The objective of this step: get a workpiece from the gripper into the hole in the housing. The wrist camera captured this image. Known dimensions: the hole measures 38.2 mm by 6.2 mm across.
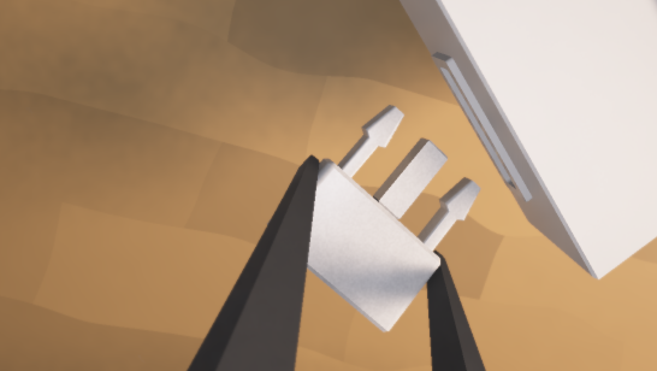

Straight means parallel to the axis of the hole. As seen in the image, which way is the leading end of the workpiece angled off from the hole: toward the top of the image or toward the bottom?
top
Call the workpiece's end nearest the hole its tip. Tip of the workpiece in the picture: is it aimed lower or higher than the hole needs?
higher
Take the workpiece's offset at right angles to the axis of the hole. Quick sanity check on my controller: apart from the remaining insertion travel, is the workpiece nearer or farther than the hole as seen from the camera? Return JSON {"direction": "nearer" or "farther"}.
{"direction": "farther"}
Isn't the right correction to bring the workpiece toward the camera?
Yes
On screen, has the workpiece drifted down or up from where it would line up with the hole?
Up
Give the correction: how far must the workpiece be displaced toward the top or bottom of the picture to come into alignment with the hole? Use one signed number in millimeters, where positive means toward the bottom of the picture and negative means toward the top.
+2.3 mm
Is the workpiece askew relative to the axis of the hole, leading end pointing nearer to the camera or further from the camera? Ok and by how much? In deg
Further, 3 deg
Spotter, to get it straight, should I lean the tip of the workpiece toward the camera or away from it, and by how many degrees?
Toward the camera, 3°
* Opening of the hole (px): [478, 128]
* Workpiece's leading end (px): [435, 147]
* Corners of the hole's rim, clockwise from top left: [439, 66], [447, 69], [517, 190], [506, 182]
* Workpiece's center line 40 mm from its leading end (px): [336, 267]
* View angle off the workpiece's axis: 81 deg
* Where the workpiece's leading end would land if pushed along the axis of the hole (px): [469, 123]
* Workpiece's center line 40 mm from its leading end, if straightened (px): [309, 232]
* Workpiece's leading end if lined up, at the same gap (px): [442, 153]
